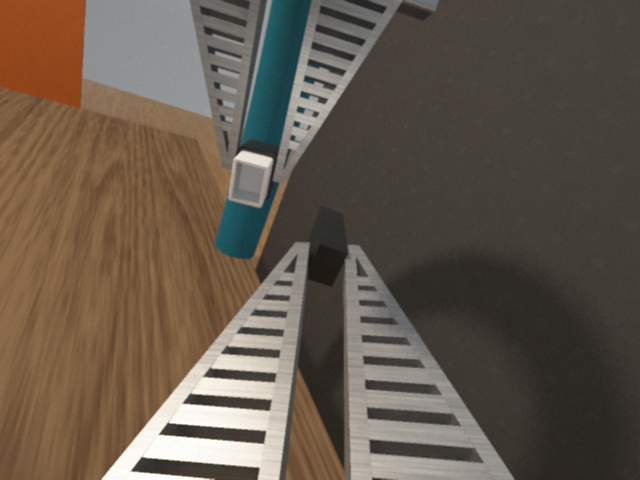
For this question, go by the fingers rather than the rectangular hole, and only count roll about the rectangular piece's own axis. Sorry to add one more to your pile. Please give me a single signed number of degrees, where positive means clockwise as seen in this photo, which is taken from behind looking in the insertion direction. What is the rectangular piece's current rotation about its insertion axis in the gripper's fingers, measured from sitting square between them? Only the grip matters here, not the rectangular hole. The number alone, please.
19
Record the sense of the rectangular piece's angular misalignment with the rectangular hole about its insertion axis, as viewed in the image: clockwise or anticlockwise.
clockwise
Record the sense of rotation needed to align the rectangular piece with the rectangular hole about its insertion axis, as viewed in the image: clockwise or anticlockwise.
anticlockwise
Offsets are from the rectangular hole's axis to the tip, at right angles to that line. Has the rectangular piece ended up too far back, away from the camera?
Yes
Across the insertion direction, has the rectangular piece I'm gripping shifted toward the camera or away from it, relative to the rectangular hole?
It has shifted away from the camera.
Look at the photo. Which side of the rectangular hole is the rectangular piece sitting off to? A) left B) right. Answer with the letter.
B
